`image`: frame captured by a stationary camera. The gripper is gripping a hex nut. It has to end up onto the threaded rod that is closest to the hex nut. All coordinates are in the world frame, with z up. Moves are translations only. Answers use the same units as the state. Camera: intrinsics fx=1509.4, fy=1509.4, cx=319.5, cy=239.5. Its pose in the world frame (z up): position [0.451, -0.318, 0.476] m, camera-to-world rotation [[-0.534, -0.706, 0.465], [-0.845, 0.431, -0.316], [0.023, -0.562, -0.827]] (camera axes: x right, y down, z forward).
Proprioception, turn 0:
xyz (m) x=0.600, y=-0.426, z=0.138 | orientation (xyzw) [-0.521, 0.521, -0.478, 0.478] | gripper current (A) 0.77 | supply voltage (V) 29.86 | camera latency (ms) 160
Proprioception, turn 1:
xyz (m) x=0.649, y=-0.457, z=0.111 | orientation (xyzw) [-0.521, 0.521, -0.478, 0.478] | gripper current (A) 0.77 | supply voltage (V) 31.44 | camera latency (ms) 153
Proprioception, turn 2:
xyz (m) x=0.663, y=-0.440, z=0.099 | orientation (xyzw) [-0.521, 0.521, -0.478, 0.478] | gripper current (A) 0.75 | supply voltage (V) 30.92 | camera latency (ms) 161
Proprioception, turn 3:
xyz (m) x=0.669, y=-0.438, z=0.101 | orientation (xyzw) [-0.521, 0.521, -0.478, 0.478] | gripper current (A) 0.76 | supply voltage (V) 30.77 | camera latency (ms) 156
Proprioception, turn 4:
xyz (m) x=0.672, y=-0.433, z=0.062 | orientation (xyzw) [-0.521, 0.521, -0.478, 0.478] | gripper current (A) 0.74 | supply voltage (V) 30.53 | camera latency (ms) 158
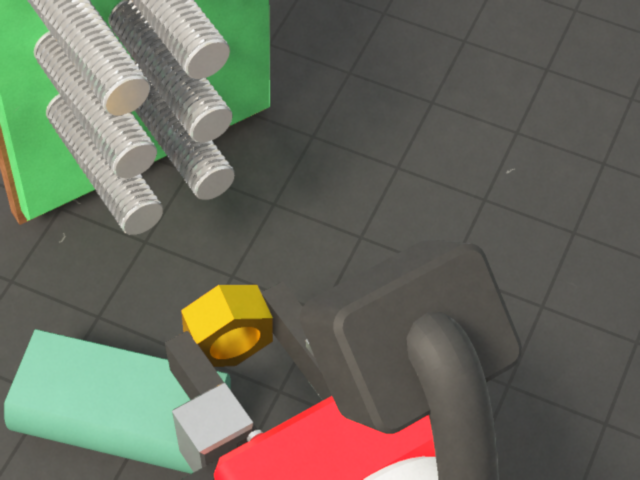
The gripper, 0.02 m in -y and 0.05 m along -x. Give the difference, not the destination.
x=-0.050, y=-0.020, z=0.000
